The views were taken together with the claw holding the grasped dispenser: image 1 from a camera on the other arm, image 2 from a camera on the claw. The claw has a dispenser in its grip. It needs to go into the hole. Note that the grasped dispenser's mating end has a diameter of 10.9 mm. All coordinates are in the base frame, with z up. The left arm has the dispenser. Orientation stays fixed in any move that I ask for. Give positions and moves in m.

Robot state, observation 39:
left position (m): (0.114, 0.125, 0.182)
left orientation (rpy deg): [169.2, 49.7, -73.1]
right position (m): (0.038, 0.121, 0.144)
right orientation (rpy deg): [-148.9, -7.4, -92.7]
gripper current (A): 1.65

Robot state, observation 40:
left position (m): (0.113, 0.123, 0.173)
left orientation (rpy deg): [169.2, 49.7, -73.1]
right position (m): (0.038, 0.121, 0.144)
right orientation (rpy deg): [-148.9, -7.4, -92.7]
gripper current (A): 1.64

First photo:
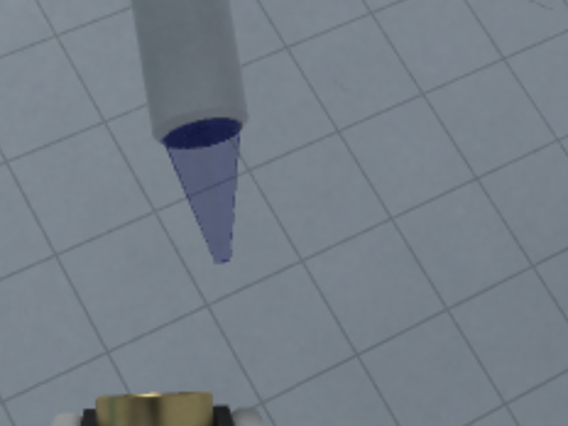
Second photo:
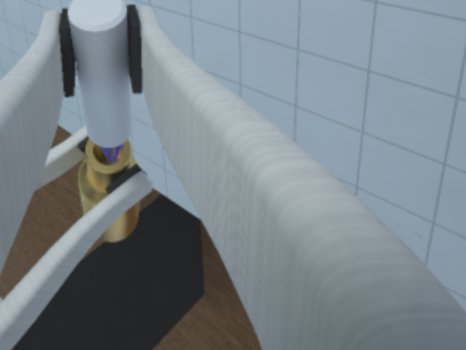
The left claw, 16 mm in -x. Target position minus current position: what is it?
(-0.016, 0.000, 0.000)
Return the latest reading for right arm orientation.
[-148.9, -7.4, -92.7]
